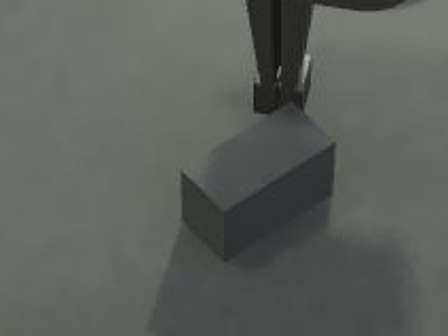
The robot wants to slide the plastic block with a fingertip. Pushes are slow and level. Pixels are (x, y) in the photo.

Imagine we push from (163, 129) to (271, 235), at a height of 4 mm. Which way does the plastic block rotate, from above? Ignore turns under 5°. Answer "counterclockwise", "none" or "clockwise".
counterclockwise
